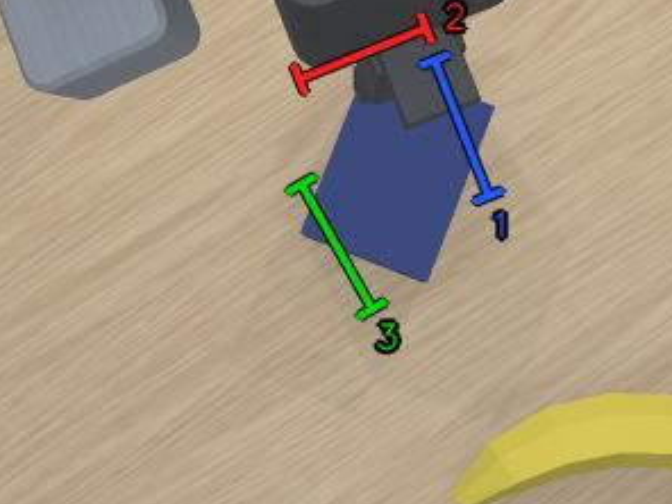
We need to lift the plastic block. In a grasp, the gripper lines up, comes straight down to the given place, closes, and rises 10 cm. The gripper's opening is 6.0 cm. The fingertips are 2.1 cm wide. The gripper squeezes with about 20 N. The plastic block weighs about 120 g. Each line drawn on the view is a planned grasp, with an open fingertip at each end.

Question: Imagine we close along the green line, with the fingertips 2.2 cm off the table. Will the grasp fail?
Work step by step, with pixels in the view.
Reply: Open fingertips: (301, 184) and (372, 308)
Way in: clear.
The fingers overlap it by 0.9 cm from their tips.
They meet a corner or a slope.
That's too steep for friction to hold.
Answer: Yes
